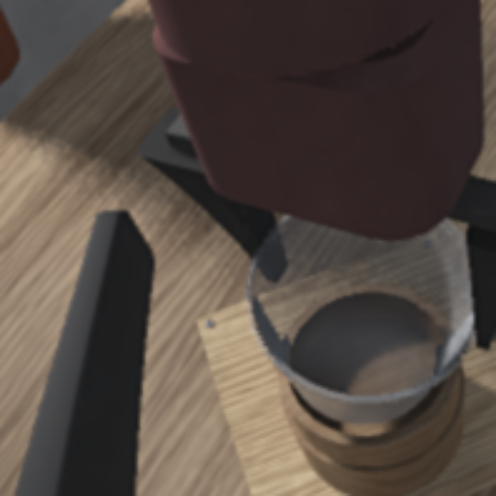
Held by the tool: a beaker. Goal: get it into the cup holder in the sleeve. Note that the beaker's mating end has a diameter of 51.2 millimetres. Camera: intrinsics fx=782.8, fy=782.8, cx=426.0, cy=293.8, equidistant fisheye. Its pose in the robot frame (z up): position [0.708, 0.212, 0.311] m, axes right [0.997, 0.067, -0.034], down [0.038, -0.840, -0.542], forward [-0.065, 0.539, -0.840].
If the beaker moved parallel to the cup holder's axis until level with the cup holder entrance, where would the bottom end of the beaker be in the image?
(365, 363)
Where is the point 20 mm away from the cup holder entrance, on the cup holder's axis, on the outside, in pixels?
(361, 331)
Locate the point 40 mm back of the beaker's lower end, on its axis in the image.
(365, 297)
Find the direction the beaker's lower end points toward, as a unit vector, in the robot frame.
[-0.13, 0.08, -0.99]
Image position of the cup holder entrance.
(367, 360)
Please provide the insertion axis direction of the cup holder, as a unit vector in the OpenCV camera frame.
[0.03, 0.54, 0.84]
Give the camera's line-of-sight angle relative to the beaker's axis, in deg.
24°
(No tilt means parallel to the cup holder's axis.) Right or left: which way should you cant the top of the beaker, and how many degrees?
Left, 6 degrees
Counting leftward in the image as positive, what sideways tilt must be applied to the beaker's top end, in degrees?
6°
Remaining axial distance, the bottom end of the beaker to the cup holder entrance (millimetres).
8.1 mm
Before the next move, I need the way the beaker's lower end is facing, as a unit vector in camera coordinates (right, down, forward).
[-0.09, 0.47, 0.88]
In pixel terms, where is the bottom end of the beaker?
(362, 352)
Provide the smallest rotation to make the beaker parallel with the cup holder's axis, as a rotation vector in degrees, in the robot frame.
[-4, -8, 0]
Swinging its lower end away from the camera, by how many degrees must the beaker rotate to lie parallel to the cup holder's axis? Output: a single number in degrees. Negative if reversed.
-6
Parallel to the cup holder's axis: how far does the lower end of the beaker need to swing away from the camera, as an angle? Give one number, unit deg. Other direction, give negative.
-6
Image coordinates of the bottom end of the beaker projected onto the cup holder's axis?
(364, 349)
